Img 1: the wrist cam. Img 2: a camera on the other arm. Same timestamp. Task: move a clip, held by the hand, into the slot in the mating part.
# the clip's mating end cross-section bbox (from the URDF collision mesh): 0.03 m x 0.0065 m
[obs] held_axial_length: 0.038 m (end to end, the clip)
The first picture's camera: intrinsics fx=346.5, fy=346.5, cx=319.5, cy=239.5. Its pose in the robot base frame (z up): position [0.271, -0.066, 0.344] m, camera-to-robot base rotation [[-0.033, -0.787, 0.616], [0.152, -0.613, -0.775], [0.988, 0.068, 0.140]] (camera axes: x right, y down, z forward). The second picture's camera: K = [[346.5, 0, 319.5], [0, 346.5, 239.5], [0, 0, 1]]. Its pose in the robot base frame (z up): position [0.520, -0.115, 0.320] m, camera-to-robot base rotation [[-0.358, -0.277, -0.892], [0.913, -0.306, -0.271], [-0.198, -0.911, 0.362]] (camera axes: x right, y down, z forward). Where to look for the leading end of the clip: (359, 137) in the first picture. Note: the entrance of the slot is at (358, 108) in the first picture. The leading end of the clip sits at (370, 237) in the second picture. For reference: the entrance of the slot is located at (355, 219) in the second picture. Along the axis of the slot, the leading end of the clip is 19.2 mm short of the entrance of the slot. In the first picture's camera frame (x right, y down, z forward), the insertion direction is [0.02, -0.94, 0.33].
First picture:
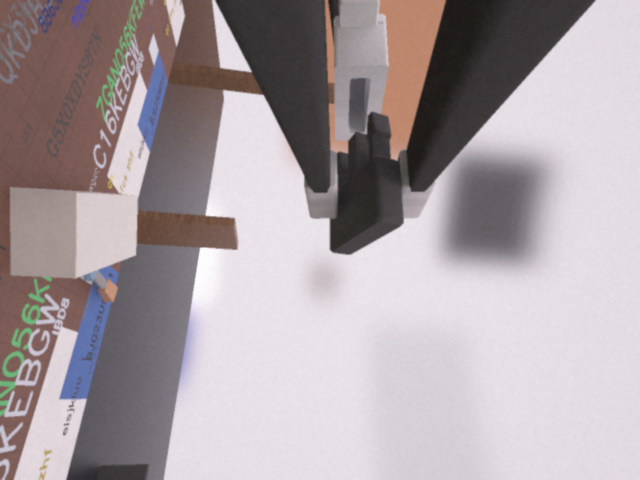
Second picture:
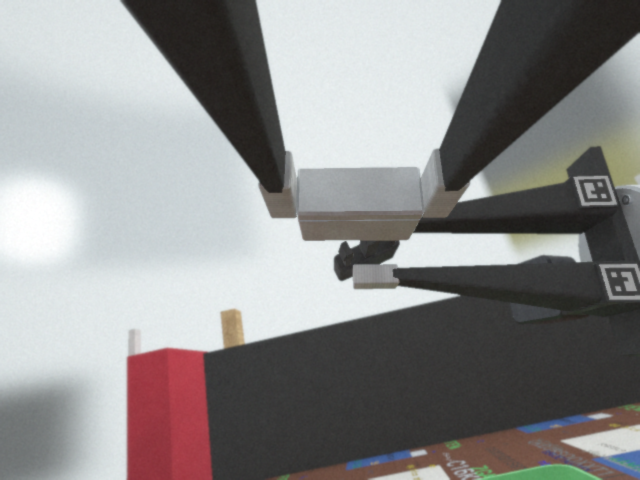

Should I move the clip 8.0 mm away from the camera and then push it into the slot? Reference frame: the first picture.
Not yet. Roll the clip 25° counterclockwise, as seen from its tail end. Then make that move, and push it straight in.
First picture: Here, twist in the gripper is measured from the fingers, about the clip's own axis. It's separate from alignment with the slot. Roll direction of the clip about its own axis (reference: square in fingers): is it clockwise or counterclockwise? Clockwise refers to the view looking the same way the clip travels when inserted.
clockwise
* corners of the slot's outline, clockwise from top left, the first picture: (350, 78), (370, 77), (364, 132), (347, 132)
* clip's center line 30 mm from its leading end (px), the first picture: (361, 216)
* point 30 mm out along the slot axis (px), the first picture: (359, 176)
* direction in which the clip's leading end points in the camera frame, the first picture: [0.02, -0.94, 0.33]
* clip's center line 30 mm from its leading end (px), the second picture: (365, 258)
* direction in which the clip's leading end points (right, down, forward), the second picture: [-0.04, -0.36, -0.93]
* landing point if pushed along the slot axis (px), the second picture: (375, 219)
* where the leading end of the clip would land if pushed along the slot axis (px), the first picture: (358, 93)
